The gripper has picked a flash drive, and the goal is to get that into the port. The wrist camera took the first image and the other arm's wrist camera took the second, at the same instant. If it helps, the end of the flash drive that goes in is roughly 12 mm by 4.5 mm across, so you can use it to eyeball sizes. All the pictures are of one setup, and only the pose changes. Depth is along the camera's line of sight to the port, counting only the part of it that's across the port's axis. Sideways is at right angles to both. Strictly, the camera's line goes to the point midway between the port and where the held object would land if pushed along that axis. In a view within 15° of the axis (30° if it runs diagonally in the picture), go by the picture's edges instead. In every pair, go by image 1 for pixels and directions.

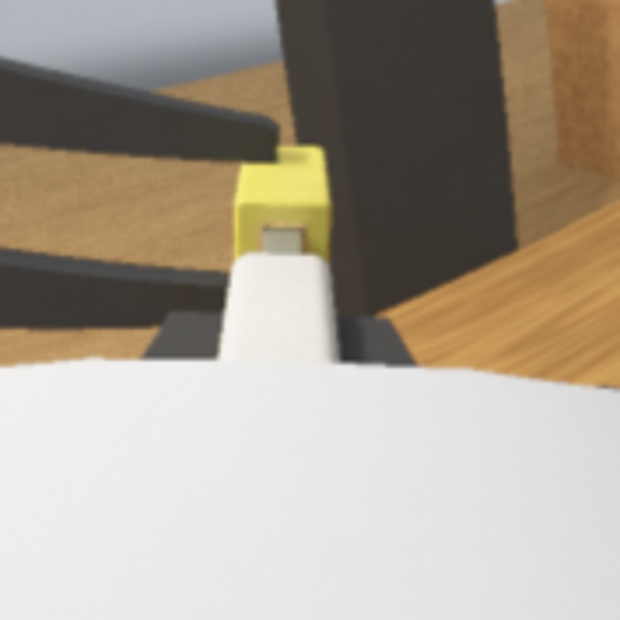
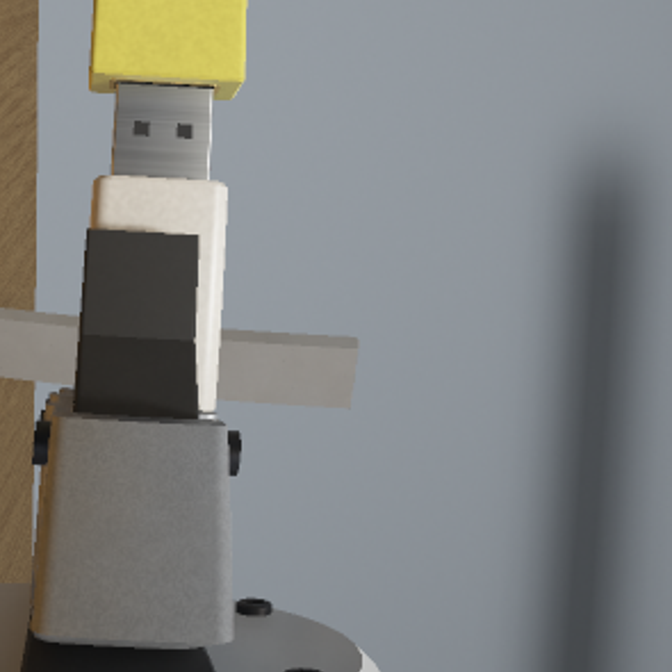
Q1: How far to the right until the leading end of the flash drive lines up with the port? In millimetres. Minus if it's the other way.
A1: 0.0
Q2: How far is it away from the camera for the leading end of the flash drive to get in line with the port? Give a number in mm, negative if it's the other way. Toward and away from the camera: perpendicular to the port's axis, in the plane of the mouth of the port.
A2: 0.0
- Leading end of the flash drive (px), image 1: (281,272)
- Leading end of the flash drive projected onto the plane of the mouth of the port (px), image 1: (281,272)

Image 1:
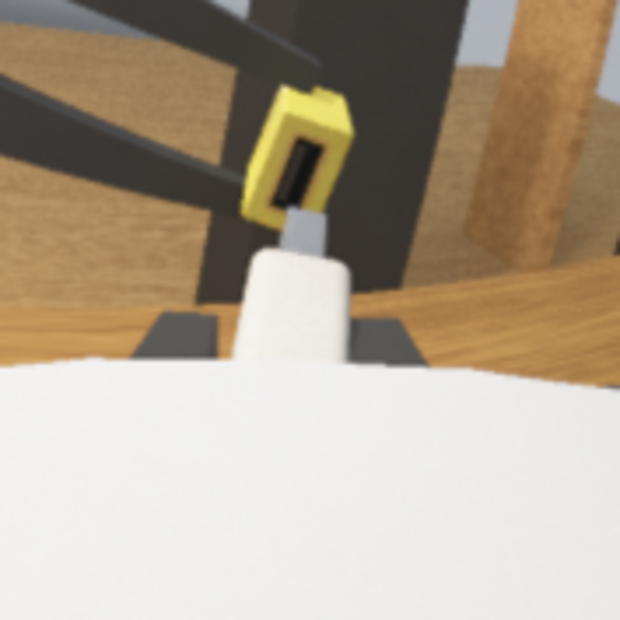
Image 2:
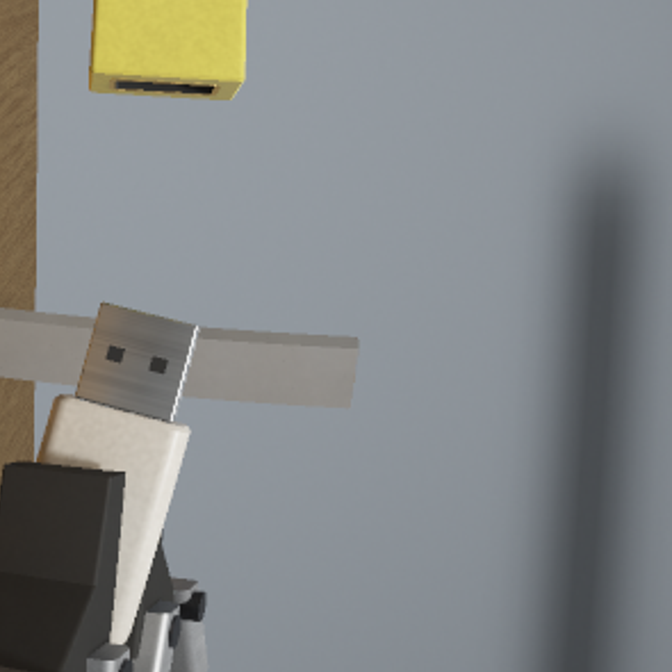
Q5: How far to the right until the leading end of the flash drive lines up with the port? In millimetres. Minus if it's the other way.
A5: 0.1
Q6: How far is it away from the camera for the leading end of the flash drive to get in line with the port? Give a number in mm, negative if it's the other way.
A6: 0.0
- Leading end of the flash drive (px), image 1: (297,250)
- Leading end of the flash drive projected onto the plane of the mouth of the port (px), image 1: (296,175)

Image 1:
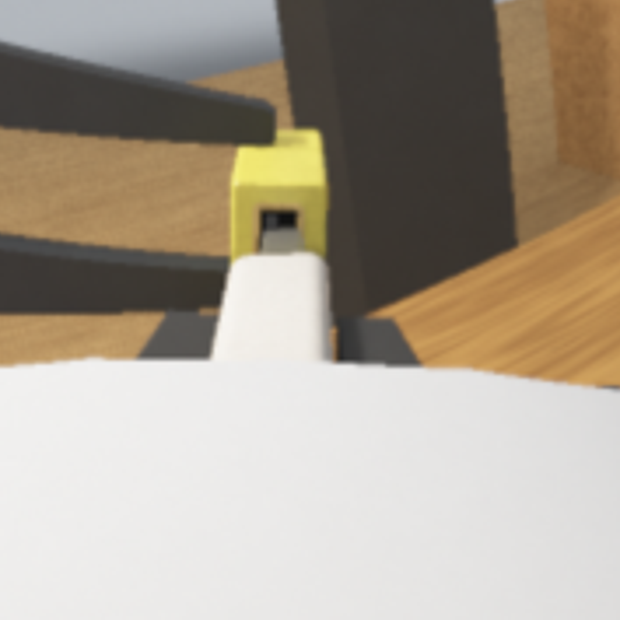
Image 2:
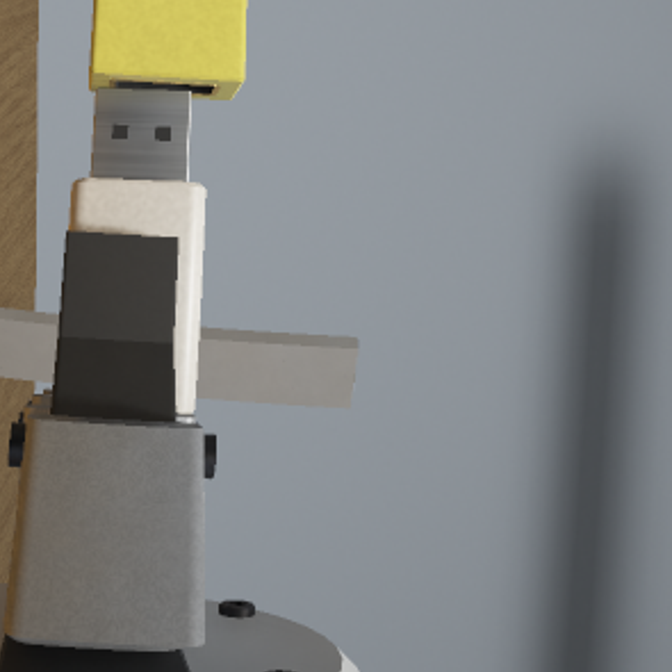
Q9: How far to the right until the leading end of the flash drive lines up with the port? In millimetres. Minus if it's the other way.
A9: -1.0
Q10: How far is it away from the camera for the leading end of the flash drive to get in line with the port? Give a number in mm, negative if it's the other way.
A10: -2.4
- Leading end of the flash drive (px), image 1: (285,273)
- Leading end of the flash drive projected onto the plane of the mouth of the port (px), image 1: (285,271)

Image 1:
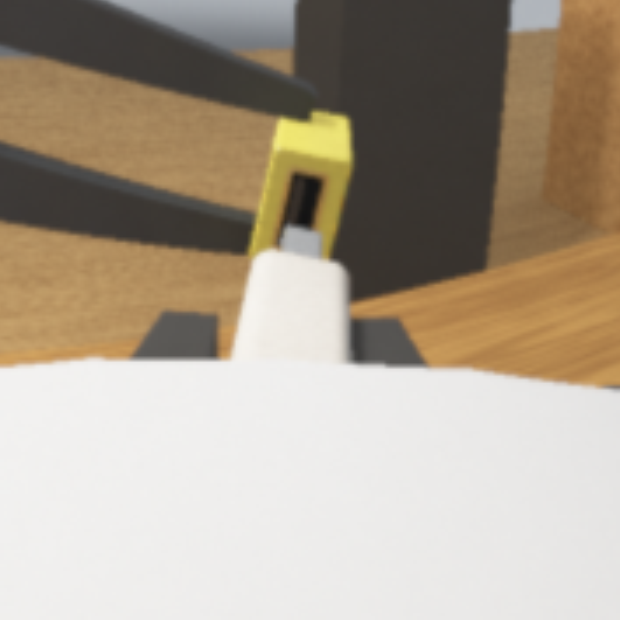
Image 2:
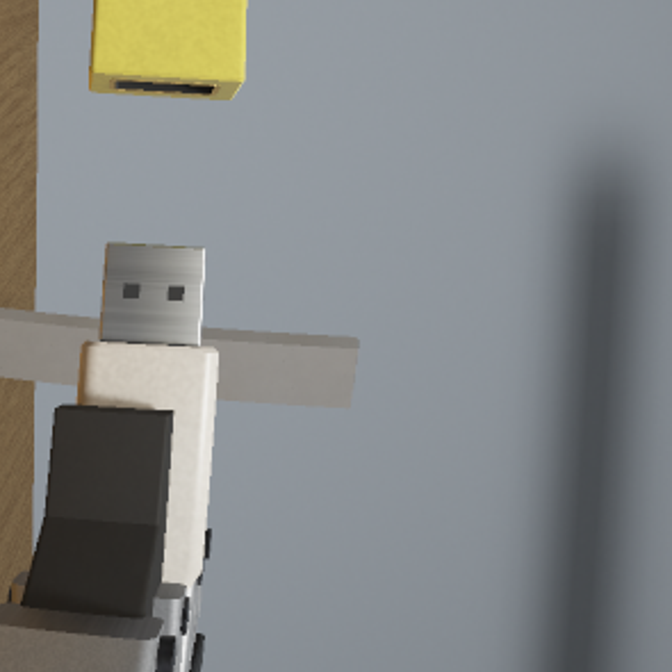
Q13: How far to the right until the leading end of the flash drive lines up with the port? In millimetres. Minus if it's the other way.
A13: 0.1
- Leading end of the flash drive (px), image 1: (294,271)
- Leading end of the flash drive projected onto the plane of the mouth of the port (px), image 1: (299,212)

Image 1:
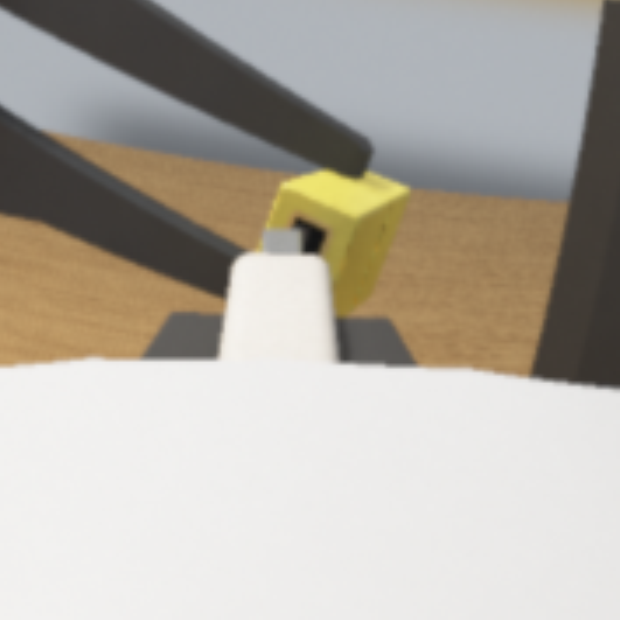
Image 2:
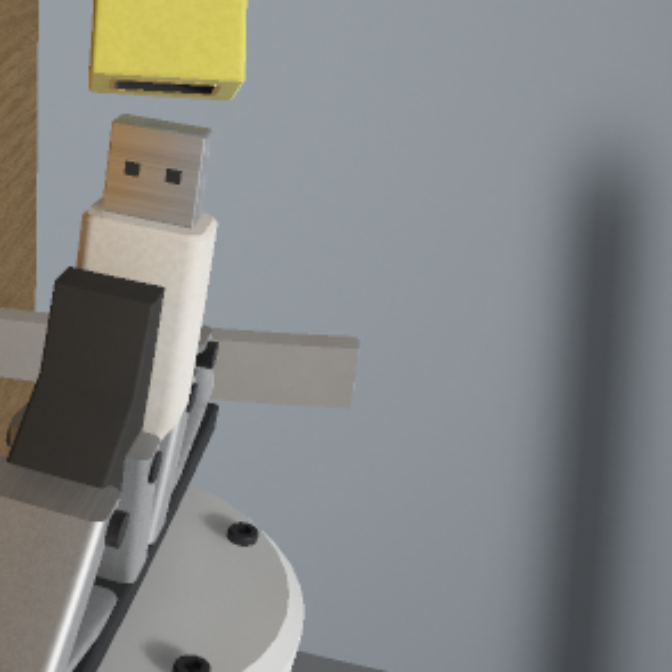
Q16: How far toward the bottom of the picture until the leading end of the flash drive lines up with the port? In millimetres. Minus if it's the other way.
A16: 0.0
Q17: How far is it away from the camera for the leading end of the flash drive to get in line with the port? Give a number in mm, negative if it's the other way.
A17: 0.1
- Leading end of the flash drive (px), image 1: (281,272)
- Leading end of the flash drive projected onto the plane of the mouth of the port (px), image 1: (296,264)
